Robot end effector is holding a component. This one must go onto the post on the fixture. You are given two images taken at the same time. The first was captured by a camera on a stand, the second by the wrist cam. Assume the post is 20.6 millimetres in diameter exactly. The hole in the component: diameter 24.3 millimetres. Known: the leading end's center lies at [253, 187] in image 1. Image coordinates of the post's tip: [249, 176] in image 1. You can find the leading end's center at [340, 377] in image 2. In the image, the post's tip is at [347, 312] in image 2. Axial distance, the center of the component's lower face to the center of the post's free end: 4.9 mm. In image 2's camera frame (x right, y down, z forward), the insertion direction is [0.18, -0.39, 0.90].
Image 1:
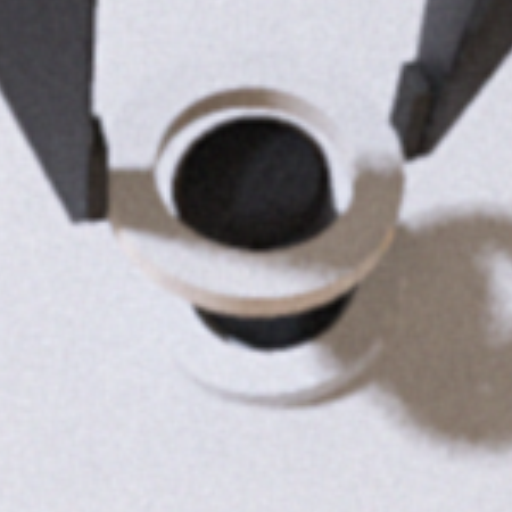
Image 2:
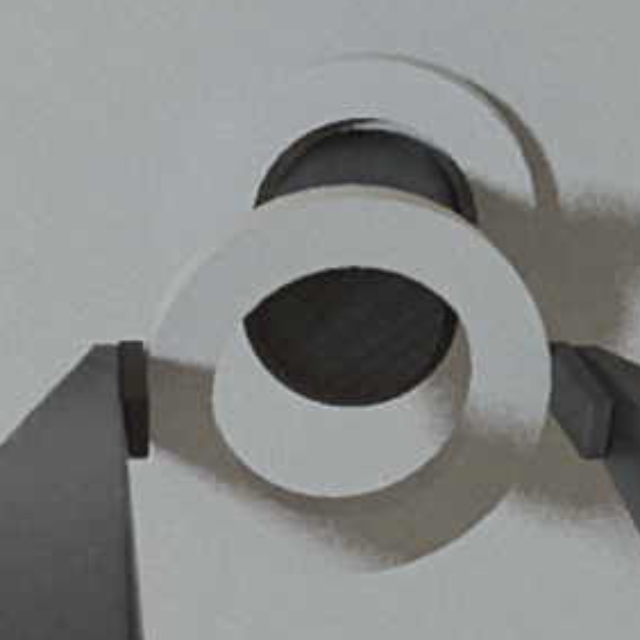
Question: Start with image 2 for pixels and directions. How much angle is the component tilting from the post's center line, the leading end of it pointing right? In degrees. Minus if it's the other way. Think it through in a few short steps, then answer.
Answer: Leading end at [340, 377]
10 mm back along its center line: [356, 418]
If it were straight, that would be at [332, 419]
The difference has a component of 23.6 px right
At about 11.64 px/mm, that's 23.6 / 11.64 = 2.0 mm
Its tail end leans asin(2.0 / 10) = 12° that way, so its leading end points left
=> -12

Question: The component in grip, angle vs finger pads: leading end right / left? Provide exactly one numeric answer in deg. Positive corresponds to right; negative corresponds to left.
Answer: 0

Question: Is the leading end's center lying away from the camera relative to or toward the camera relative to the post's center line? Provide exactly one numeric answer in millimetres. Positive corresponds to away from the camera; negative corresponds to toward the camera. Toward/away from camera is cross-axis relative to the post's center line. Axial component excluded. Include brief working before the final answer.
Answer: Image 2: leading end at [340, 377], post at [347, 312]
Image 1: leading end at [253, 187], post at [249, 176]
Let g be the gap along the axis, d the offset away from image 2's camera, and s the offset to the right in image 2
s ≈ 0.4 mm
In image 2 it looks 6.0 mm out along the axis: 0.34 g + 0.94 d = 6.0
In image 1 it looks -1.5 mm out along the axis: 0.52 g - 0.86 d - 0.04 s = -1.5
Solving: g = 4.8 mm, d = 4.6 mm
=> 4.6

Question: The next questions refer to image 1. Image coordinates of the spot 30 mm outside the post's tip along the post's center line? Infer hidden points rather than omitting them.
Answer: [216, 42]

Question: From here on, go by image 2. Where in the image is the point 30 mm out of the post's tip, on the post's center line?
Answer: [323, 440]

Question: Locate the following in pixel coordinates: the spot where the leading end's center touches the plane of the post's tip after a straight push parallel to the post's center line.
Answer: [343, 358]

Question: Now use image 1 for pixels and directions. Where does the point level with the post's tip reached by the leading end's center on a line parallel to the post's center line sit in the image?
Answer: [258, 206]

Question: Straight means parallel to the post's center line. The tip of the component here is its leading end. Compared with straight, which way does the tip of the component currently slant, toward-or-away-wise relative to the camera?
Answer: Toward the camera

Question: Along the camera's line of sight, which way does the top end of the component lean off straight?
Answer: Away from the camera
